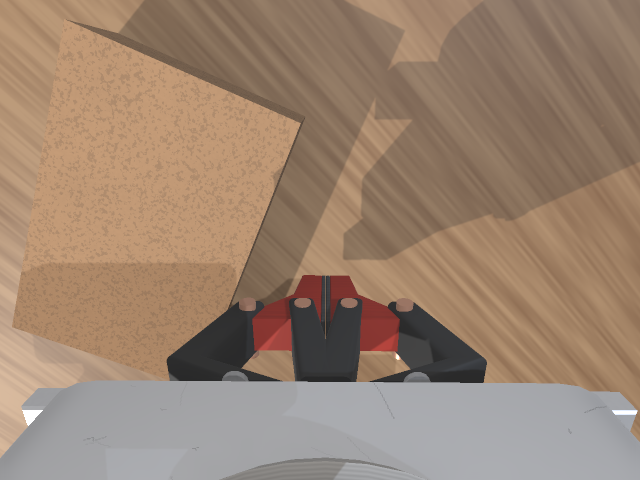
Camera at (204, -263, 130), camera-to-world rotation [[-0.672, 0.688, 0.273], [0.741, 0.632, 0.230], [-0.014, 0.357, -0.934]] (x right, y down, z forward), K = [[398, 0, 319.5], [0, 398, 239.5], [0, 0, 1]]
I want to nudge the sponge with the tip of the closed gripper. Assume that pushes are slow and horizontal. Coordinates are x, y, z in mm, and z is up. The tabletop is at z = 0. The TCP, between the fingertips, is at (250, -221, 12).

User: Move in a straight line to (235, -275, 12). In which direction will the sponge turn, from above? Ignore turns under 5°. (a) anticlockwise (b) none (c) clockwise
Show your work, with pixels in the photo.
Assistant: The push goes from (325, 288) to (222, 142).
In the photo, it goes mostly up.
The center of mass is at (159, 221).
The push's line passes right of the center of mass.
Pushing up, right of the center of mass, turns it counterclockwise.
Answer: a

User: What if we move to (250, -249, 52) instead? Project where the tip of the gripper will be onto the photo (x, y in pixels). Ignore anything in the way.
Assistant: (231, 294)

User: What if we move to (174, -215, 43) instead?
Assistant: (588, 138)

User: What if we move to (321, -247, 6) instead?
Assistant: (148, 362)

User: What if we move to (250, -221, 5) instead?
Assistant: (325, 278)

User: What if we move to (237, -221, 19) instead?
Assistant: (354, 270)
